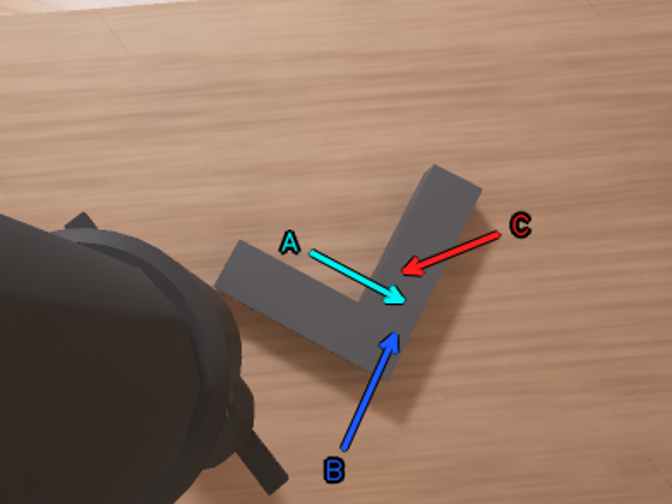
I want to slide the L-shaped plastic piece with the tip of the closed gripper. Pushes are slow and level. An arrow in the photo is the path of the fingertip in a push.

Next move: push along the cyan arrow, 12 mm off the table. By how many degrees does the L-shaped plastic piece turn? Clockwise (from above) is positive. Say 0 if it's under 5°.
0
